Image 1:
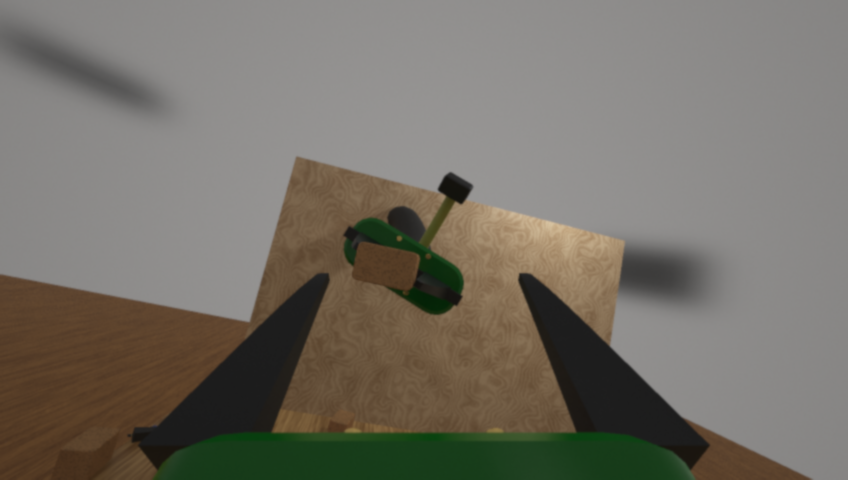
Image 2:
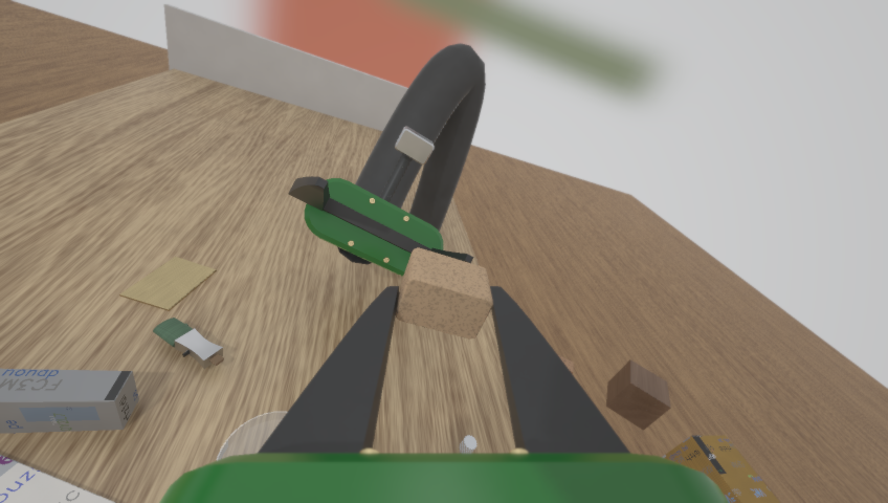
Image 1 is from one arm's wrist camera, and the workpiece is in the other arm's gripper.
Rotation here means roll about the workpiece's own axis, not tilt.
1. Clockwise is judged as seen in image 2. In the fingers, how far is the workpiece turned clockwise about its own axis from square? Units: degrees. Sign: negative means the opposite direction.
19

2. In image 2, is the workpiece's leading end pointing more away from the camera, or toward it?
away
